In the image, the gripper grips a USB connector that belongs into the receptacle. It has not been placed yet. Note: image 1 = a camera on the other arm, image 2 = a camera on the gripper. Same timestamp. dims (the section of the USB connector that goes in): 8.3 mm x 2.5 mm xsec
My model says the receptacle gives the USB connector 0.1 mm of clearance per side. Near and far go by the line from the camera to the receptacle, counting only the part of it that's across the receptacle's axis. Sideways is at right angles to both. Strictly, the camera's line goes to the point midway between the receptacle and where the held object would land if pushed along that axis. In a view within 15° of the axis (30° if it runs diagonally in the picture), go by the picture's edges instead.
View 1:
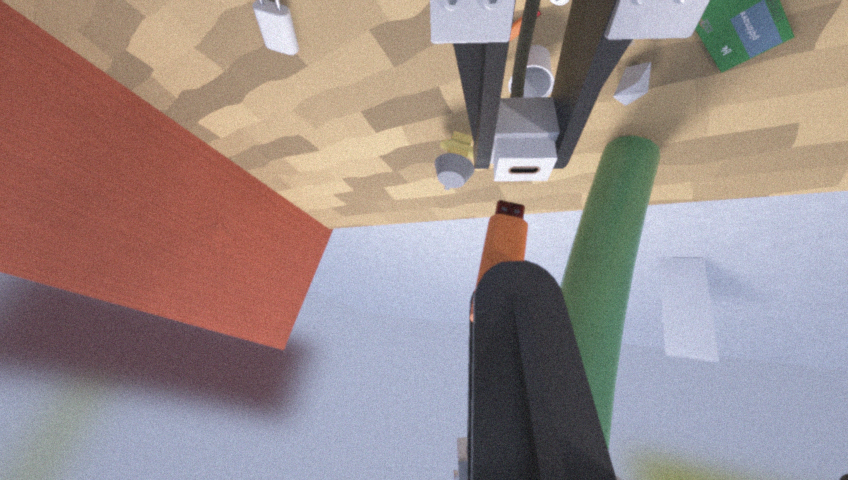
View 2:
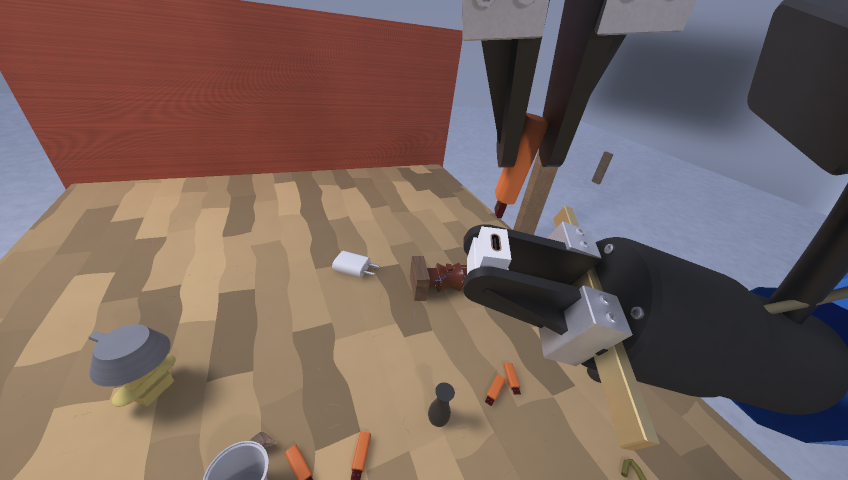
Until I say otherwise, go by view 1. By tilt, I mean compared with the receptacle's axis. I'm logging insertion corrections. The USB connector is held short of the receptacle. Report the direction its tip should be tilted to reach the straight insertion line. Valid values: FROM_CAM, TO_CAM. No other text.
TO_CAM
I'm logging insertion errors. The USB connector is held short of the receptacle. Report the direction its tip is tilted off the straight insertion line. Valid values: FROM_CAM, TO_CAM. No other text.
FROM_CAM
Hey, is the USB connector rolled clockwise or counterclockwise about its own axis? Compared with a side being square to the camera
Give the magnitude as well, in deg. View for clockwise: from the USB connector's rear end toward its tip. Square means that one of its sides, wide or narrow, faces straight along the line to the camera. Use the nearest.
clockwise, 7.1 degrees
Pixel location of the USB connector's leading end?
[511, 204]
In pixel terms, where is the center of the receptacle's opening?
[524, 170]
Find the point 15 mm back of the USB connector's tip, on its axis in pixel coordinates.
[504, 246]
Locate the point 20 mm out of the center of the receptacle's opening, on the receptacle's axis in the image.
[531, 227]
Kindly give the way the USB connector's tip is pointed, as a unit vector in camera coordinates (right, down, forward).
[0.26, -0.81, 0.52]
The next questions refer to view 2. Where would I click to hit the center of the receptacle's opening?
[495, 242]
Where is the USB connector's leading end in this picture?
[497, 213]
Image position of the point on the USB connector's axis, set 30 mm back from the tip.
[528, 137]
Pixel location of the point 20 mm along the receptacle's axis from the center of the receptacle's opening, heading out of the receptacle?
[510, 204]
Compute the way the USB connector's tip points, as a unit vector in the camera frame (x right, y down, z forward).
[-0.23, 0.82, 0.53]
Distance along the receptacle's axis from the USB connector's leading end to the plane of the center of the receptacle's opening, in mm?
11 mm
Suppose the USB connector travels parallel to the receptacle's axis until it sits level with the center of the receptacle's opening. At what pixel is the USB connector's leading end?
[490, 233]
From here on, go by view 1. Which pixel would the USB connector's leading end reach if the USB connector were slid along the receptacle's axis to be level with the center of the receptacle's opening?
[508, 173]
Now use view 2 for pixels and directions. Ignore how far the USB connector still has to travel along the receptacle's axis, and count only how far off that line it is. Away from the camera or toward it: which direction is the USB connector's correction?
Toward the camera.
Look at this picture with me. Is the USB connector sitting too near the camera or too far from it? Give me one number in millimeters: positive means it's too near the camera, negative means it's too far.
-4 mm
